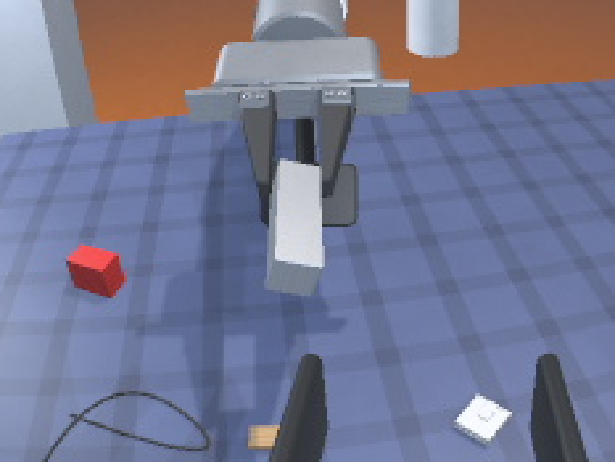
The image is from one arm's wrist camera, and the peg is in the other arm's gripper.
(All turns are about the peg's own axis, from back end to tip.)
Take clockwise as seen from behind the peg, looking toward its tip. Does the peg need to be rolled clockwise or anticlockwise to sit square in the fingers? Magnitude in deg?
Clockwise, 17.0 deg
